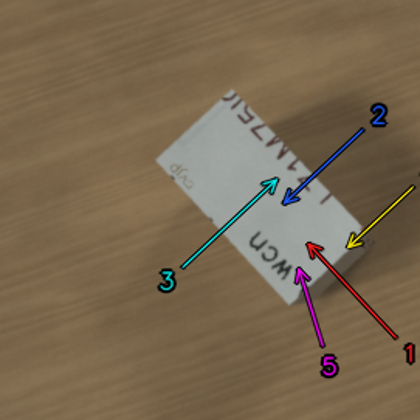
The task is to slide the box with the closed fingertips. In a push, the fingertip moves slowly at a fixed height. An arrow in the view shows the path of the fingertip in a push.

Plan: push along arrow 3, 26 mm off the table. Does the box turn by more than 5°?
Yes
